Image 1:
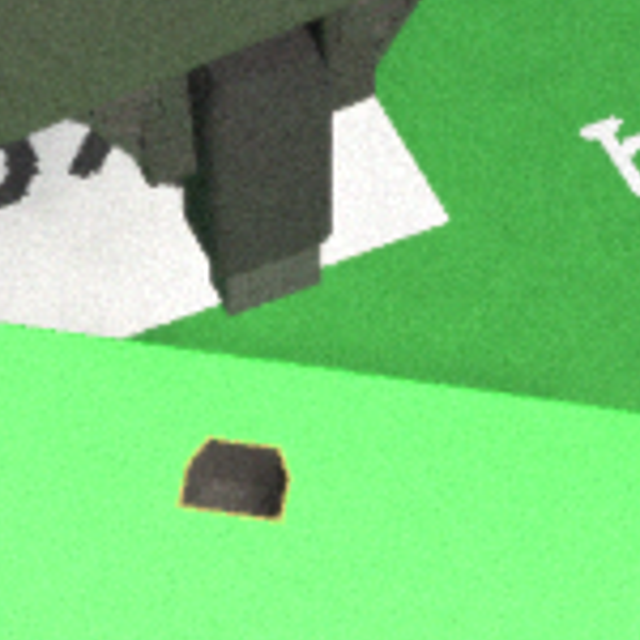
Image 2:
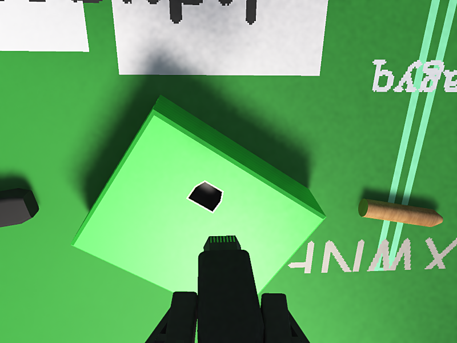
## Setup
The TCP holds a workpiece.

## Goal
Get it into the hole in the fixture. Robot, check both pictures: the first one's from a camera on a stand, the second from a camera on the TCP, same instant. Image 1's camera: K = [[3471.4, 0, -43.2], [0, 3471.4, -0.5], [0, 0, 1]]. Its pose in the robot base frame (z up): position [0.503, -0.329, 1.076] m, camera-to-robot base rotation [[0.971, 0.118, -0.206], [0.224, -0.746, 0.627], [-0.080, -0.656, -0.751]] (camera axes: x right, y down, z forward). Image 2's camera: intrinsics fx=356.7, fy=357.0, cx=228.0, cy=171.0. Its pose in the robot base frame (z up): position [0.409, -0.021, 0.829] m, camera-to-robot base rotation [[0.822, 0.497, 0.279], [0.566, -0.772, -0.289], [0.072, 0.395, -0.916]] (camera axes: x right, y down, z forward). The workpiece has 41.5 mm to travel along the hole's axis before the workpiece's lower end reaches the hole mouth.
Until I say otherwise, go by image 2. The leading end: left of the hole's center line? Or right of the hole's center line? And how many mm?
4.5 mm right
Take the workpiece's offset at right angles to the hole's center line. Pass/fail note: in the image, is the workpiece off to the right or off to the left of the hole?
Off to the right
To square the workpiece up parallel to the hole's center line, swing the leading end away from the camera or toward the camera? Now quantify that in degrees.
0 degrees
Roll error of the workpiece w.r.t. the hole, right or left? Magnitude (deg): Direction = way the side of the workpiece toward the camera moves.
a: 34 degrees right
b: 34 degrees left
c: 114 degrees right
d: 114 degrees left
b
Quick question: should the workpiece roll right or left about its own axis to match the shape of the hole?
right
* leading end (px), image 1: (258, 271)
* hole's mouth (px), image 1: (237, 478)
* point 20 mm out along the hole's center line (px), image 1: (233, 391)
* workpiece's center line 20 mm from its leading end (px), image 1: (256, 171)
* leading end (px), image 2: (222, 248)
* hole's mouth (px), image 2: (206, 195)
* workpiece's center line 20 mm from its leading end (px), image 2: (225, 289)
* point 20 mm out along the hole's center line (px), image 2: (207, 219)
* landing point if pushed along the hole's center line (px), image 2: (216, 192)
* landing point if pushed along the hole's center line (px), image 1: (263, 458)
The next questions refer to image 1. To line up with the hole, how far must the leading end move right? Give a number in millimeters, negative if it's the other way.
-3.5
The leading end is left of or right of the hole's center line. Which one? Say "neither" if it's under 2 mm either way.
right
